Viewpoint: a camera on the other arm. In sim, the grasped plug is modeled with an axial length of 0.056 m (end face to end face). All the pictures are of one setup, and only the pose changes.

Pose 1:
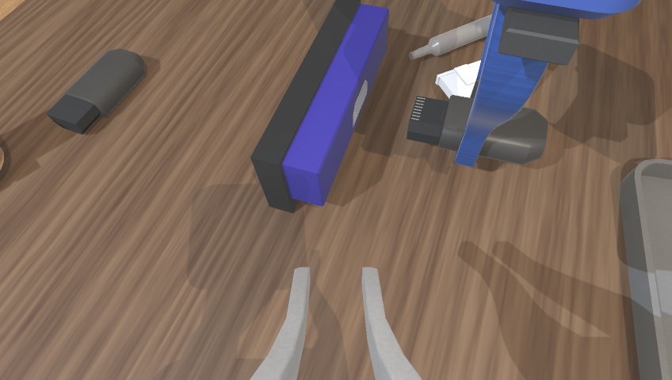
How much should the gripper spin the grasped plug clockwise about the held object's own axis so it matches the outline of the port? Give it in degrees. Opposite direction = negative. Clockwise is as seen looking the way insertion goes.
2
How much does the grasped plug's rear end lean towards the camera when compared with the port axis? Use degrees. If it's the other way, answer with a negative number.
1

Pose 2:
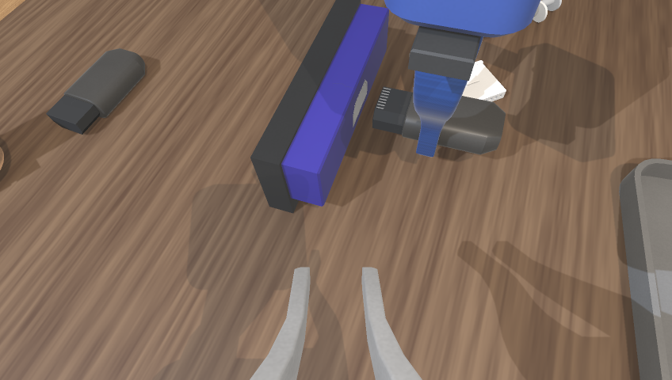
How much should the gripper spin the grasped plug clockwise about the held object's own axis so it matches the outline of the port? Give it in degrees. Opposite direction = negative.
0
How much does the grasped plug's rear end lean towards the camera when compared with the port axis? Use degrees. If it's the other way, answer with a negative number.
0
